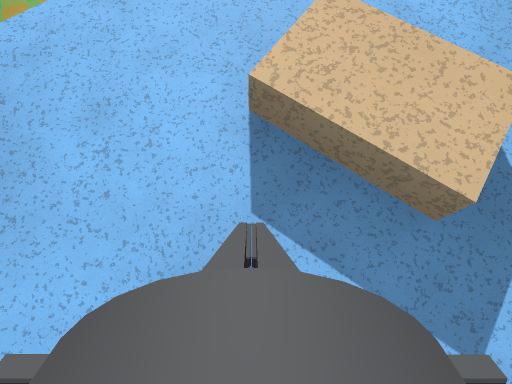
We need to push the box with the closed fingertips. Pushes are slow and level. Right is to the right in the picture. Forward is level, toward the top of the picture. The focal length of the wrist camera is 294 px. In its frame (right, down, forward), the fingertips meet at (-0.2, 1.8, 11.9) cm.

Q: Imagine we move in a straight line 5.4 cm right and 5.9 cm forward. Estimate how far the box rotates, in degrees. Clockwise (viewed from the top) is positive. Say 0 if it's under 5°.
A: 0
